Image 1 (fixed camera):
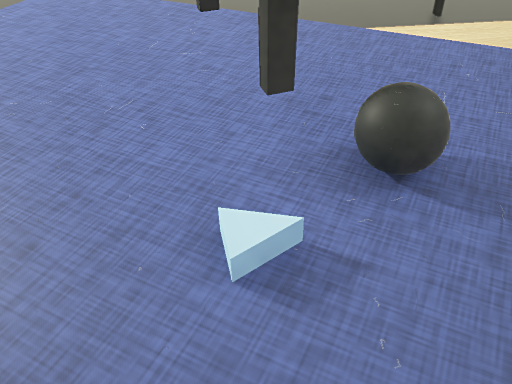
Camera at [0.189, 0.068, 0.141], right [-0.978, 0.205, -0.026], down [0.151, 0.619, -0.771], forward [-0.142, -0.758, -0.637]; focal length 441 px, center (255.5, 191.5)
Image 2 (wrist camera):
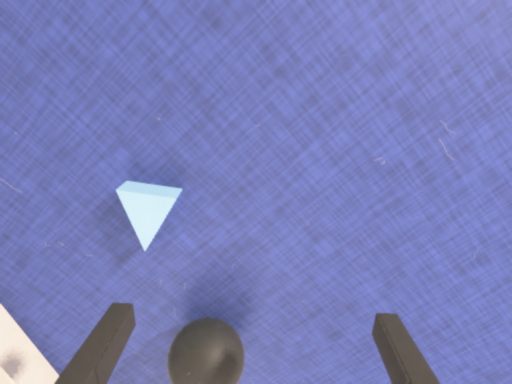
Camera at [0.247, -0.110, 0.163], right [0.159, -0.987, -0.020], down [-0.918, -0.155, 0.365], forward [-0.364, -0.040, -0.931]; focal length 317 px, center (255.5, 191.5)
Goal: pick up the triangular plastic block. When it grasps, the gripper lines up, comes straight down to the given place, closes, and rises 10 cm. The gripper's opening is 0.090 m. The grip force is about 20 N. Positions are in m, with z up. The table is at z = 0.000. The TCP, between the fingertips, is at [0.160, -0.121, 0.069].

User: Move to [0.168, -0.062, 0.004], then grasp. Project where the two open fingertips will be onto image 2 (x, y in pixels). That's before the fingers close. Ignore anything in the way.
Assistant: [71, 202] and [234, 208]

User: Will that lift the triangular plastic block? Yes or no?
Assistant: Yes
